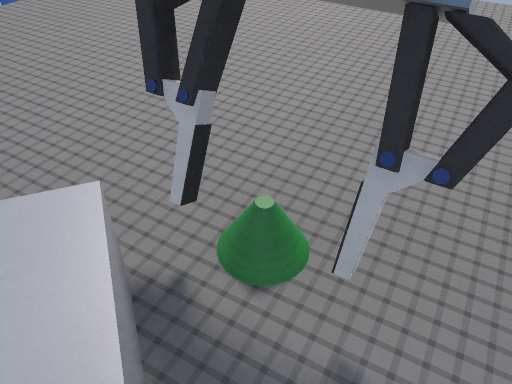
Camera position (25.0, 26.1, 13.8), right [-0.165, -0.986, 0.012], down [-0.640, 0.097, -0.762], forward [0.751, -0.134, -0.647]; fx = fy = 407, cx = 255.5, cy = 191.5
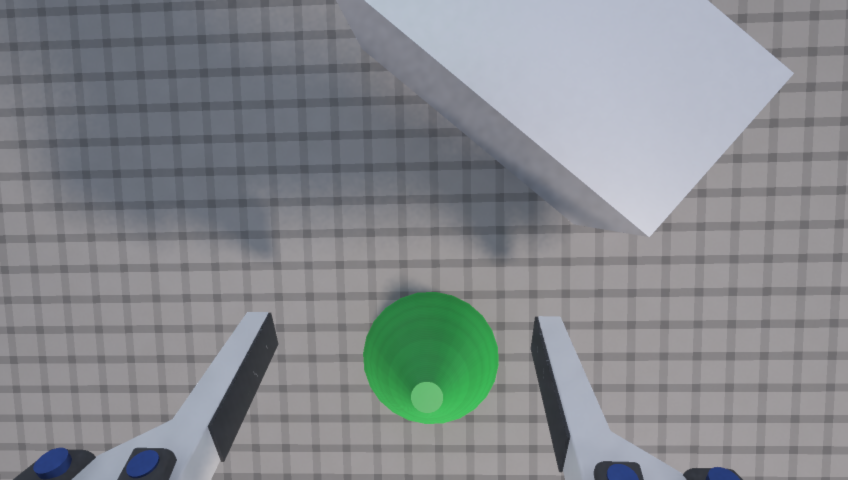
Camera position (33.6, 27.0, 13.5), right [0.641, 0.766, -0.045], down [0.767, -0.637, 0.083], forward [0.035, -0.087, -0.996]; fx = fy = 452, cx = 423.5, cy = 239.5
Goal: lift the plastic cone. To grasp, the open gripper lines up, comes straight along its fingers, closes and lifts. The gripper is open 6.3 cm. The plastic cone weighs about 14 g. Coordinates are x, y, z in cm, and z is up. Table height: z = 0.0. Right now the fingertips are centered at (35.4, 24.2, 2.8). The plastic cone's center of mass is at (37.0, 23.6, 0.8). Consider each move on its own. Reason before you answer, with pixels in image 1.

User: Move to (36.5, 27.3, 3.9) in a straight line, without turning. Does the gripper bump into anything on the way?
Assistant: Path of the gripper's tip: (256, 232) to (168, 199)
Height above the table: 2.8 cm to 3.9 cm
Nothing is in the way.
Answer: No

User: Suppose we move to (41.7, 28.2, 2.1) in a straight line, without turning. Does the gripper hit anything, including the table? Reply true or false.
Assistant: Path of the gripper's tip: (256, 232) to (154, 158)
Height above the table: 2.8 cm to 2.1 cm
After 3.3 cm, a finger hits the plastic cone at (275, 219).
Answer: true
